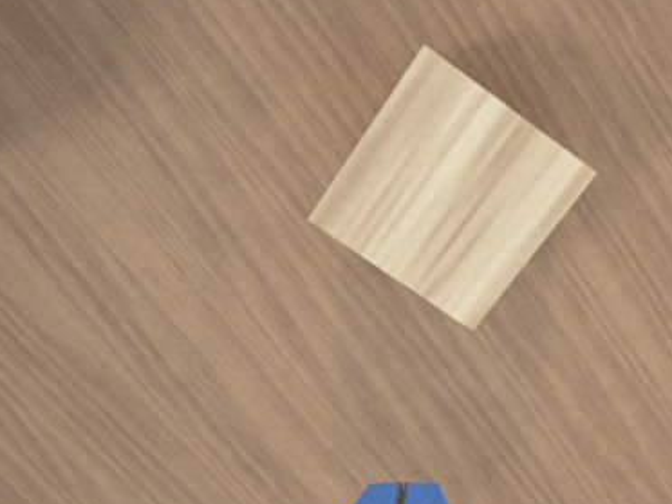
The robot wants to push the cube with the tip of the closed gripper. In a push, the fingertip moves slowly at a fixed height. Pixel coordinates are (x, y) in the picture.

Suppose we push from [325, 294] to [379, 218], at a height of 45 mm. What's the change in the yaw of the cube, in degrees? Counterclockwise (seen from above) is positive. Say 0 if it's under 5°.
-9
